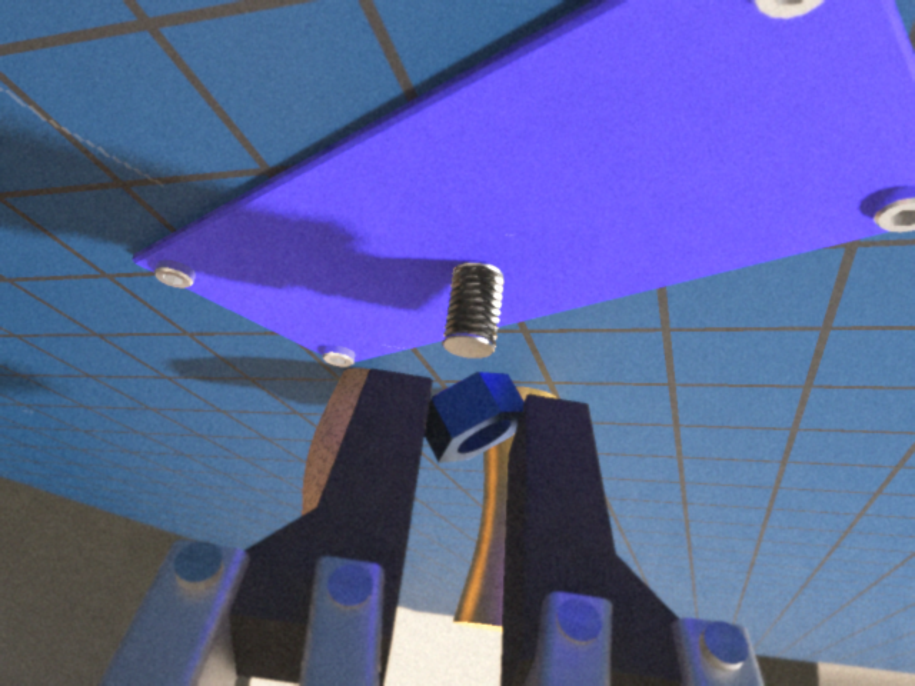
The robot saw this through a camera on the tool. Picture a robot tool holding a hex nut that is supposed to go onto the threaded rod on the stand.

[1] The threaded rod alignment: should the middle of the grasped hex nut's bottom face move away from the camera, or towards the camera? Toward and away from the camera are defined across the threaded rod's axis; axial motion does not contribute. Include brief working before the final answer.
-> Leading end at (462, 397), threaded rod at (468, 348)
Gap along the axis ≈ 6.8 mm
Pushed straight on, it lands at (468, 354)
Its miss has a component of 6.3 px away from the camera
Scale that way ≈ 2.72 px/mm
Offset = 6.3 / 2.72 = 2.3 mm
Final answer: towards
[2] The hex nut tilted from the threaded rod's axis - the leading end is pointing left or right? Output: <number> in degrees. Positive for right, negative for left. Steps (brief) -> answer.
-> Leading end at (462, 397)
10 mm back along its center line: (495, 456)
If it were straight, that would be at (452, 464)
The difference has a component of 40.9 px right
At about 7.23 px/mm, that's 40.9 / 7.23 = 5.7 mm
Its back end leans asin(5.7 / 10) = 35° that way, so its leading end points left
Final answer: -35
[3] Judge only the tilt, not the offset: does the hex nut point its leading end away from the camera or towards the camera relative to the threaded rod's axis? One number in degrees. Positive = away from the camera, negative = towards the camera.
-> 5
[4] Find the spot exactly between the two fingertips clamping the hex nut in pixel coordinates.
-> (472, 419)
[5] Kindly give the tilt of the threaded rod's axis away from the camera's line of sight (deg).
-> 66
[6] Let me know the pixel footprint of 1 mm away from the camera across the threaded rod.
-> 2.8
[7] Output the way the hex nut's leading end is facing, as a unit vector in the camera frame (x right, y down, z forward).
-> [-0.45, -0.80, 0.40]
